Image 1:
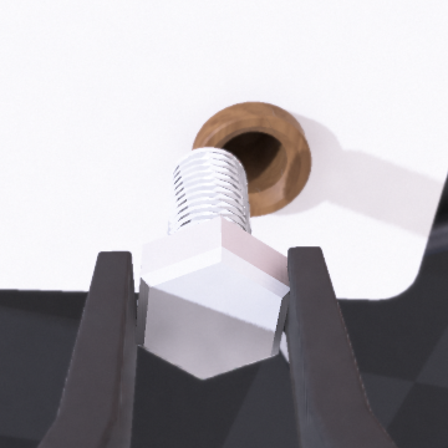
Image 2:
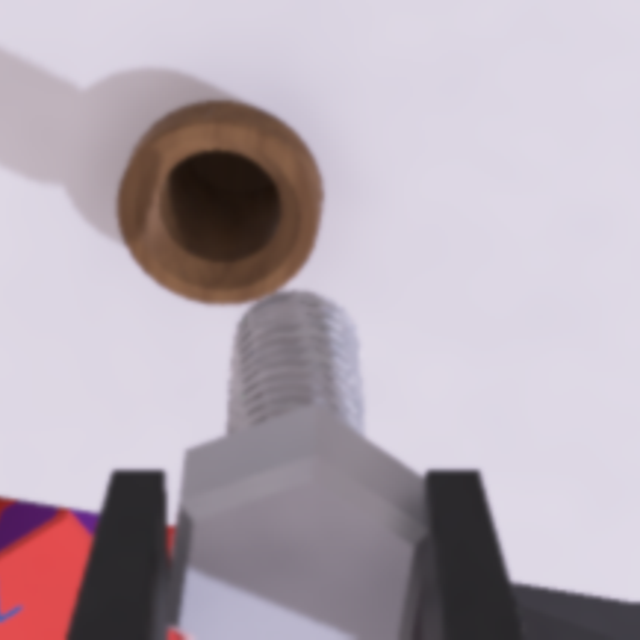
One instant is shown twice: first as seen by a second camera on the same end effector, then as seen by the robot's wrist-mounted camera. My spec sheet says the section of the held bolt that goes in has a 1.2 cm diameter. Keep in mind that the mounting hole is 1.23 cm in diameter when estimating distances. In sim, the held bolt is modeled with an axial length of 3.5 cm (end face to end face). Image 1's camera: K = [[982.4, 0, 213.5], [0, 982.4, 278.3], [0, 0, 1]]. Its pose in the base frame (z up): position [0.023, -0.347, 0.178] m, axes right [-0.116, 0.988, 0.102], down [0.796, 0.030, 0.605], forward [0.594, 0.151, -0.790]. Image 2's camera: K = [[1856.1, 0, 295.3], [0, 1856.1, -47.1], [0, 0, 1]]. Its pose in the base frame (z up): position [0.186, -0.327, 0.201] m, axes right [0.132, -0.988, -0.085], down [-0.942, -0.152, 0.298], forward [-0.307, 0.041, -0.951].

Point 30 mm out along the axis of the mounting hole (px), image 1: [281, 276]
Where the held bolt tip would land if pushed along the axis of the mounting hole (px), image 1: [200, 138]
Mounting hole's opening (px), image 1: [253, 169]
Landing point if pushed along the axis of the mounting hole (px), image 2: [306, 279]
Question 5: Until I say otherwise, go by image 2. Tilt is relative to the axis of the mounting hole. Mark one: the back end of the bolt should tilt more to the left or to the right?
left
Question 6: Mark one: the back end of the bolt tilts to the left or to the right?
right
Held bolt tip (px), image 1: [208, 179]
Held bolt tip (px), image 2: [295, 343]
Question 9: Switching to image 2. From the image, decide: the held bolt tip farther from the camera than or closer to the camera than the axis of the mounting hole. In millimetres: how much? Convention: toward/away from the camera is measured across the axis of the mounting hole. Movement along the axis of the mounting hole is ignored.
4.6 mm farther
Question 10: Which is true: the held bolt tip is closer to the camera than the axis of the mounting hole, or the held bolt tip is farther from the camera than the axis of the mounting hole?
Farther
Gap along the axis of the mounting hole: 12.7 mm
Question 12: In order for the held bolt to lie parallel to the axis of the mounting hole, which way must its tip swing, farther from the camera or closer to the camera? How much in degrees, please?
0 degrees
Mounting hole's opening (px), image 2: [217, 215]
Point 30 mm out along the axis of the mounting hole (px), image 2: [171, 372]
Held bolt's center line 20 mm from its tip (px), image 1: [209, 254]
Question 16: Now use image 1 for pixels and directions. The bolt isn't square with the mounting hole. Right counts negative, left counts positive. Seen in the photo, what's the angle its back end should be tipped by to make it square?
-5°
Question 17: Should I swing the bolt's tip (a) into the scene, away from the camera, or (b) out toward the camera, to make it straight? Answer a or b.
b
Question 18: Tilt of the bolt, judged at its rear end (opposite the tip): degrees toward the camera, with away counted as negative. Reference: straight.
2°
